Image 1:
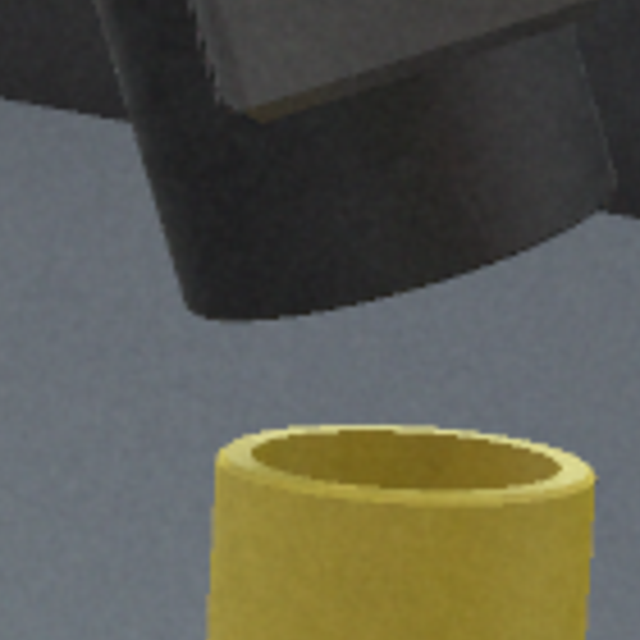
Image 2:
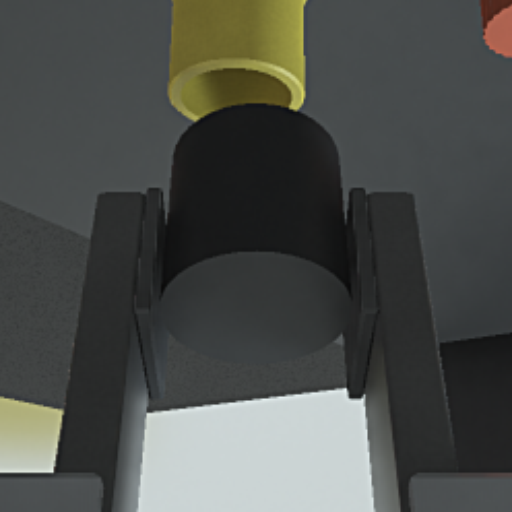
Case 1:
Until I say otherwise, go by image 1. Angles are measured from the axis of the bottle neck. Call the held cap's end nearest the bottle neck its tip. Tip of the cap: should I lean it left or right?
Left.
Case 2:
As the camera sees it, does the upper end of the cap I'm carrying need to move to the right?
Yes
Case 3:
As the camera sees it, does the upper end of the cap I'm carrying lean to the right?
No
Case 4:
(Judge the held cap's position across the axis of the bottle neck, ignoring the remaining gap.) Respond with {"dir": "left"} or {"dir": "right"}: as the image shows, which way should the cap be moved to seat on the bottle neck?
{"dir": "right"}
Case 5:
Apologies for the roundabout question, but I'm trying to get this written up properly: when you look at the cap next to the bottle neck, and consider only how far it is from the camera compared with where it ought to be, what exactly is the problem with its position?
It's too far from the camera
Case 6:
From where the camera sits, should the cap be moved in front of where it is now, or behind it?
in front
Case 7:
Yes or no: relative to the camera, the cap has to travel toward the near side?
Yes
